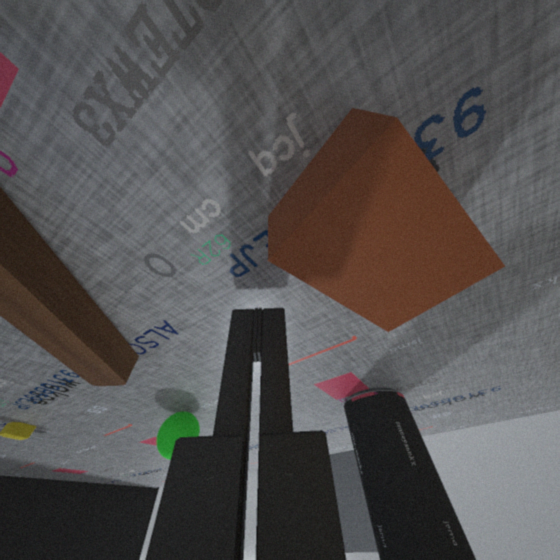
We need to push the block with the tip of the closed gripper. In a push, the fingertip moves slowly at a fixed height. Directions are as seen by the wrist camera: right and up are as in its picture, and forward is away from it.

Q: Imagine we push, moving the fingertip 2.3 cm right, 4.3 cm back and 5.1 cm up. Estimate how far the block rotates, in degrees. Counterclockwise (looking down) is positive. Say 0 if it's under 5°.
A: -38
